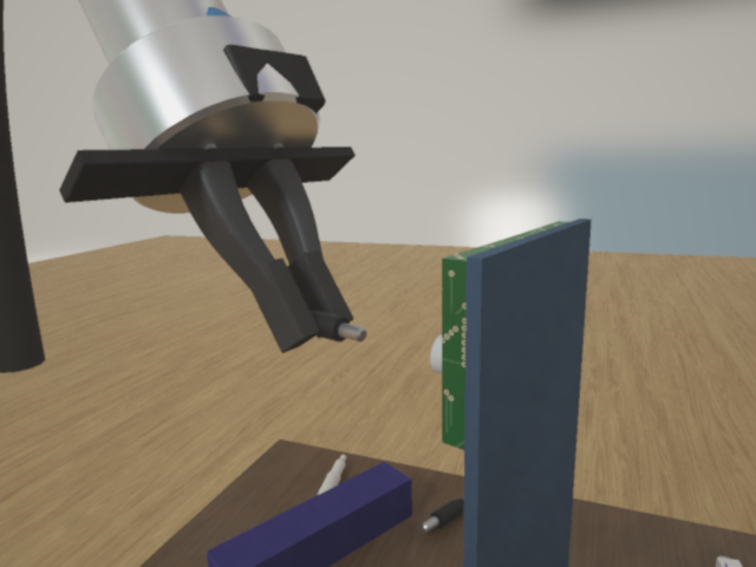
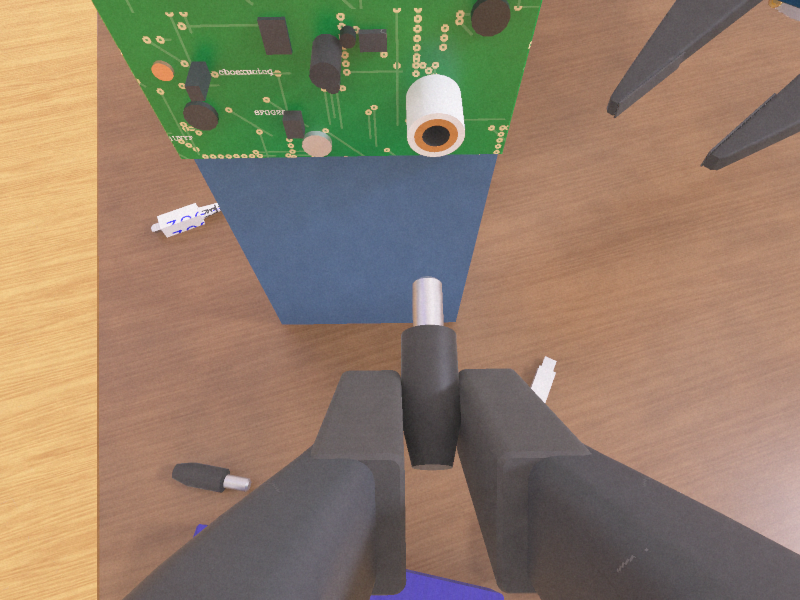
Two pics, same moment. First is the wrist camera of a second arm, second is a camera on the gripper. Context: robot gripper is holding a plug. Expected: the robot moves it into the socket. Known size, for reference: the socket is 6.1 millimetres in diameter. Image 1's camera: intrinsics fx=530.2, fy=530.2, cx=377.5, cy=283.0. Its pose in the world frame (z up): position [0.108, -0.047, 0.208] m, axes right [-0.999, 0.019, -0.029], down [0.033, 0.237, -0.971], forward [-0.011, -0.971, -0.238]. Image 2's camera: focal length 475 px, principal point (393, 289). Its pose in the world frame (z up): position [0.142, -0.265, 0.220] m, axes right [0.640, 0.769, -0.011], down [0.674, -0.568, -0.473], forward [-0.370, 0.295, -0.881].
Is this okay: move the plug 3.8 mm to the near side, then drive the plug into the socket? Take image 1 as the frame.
Yes. It's already straight, so go ahead.
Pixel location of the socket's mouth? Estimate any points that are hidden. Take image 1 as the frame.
(441, 353)
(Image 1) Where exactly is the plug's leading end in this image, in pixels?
(363, 335)
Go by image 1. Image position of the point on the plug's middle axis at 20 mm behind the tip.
(324, 325)
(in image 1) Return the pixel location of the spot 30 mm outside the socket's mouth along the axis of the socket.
(368, 336)
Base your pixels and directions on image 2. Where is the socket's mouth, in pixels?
(436, 136)
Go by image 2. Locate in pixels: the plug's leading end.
(426, 281)
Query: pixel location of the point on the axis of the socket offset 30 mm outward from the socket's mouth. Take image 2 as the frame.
(444, 251)
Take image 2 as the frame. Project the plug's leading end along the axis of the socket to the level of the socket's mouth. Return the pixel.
(419, 142)
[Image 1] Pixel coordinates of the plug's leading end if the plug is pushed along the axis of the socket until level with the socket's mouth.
(446, 354)
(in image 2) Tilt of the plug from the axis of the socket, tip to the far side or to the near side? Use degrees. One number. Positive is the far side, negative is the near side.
0.0
